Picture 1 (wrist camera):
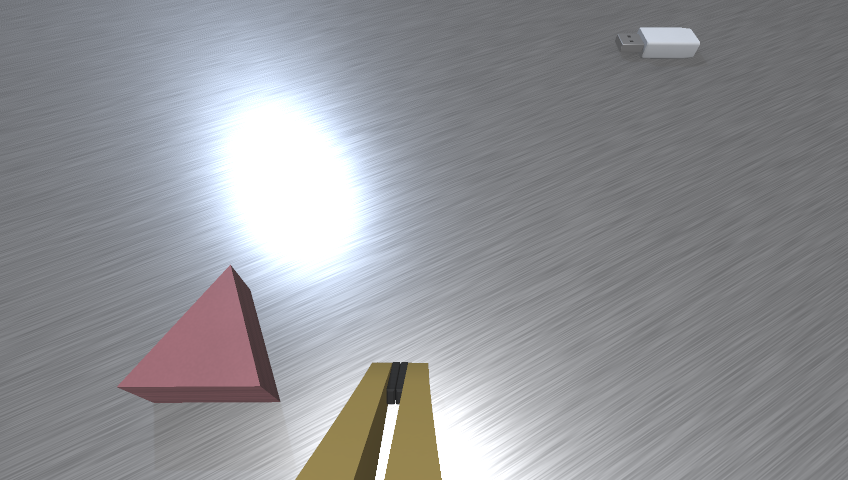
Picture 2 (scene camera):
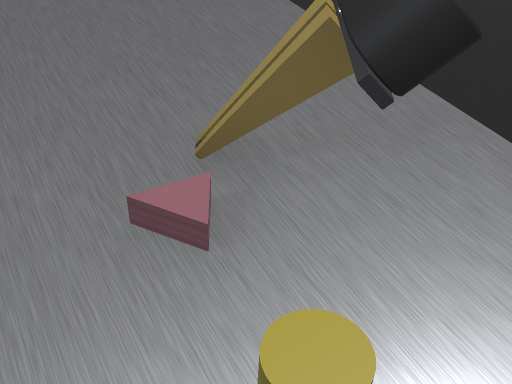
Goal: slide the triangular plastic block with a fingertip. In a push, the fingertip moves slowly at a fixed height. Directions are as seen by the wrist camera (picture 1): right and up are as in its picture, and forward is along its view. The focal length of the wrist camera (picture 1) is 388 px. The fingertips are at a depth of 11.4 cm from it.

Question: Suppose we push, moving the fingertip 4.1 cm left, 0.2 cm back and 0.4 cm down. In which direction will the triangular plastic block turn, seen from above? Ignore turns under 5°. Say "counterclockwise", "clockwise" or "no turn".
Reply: clockwise
